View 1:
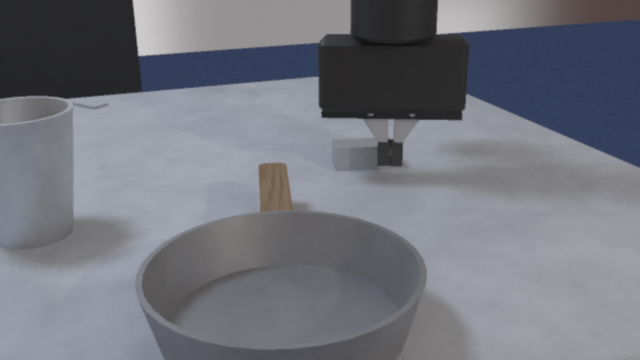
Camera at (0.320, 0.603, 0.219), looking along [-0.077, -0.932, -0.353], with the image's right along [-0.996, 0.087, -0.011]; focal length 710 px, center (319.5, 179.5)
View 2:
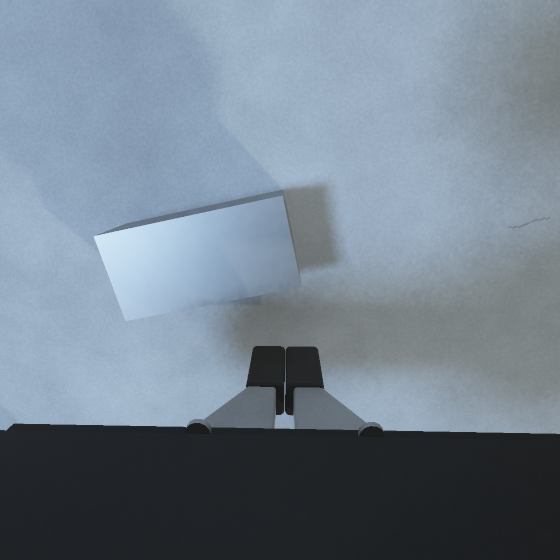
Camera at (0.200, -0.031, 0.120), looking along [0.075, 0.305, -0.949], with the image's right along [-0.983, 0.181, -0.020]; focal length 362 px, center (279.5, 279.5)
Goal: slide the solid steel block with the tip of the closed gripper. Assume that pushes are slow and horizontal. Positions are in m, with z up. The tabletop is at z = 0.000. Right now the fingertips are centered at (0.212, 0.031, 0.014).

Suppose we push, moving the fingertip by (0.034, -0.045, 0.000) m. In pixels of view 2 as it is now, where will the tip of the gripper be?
(148, 248)

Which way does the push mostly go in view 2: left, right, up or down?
left

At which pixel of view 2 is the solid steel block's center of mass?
(207, 252)

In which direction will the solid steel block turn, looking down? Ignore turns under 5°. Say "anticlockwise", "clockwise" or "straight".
clockwise

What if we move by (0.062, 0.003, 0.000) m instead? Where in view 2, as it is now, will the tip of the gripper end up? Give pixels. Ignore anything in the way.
(110, 392)

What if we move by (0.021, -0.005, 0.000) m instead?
(220, 355)
